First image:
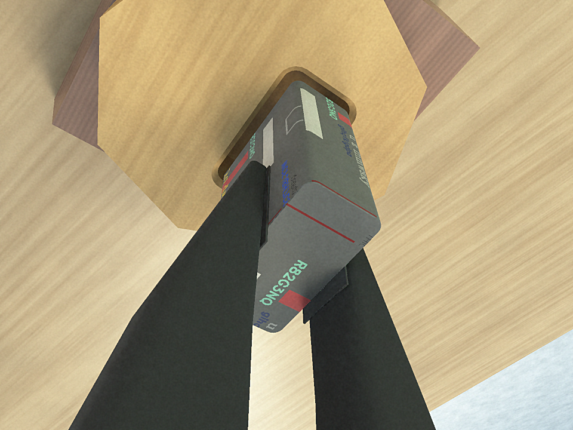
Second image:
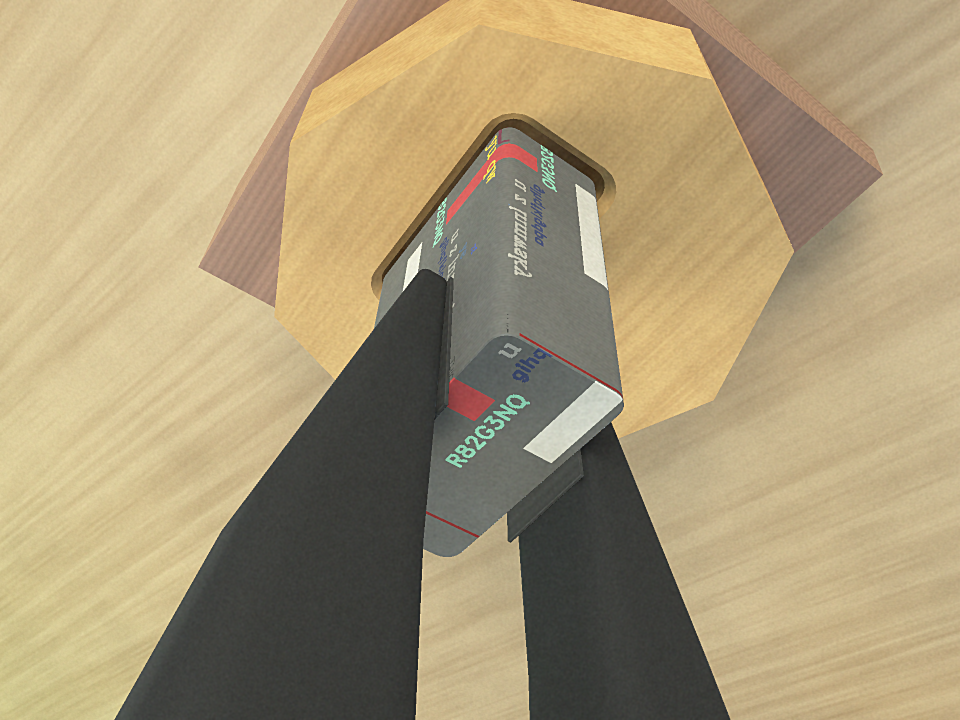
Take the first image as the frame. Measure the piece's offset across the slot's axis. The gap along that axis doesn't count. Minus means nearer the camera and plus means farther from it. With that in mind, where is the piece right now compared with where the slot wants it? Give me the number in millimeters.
+1.0 mm
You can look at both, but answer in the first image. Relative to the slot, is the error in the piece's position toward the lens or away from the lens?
Away from the lens
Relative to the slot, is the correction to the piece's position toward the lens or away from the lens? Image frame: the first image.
Toward the lens
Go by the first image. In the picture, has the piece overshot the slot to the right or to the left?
It has overshot to the right.
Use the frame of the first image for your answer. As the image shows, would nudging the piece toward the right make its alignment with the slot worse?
Yes
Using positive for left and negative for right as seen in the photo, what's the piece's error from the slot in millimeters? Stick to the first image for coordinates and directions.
-0.7 mm
